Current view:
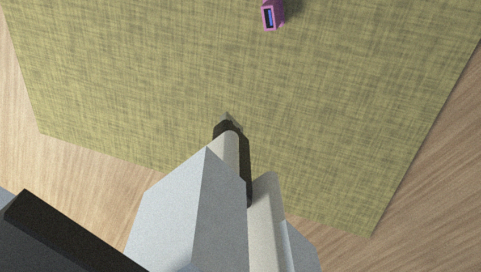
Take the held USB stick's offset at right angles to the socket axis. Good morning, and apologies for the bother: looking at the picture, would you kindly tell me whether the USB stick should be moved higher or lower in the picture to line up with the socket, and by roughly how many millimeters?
Higher, by 22.2 mm
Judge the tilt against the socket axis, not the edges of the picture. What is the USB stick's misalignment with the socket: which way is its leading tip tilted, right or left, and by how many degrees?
Left, 18 degrees
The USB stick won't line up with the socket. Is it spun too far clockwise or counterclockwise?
It's spun 30° too far counterclockwise.
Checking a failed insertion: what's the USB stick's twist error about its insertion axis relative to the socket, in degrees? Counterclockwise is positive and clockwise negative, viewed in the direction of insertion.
30°
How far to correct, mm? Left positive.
4.6 mm
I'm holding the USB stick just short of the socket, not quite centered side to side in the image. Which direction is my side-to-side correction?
Leftward.
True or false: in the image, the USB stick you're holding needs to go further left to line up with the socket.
True
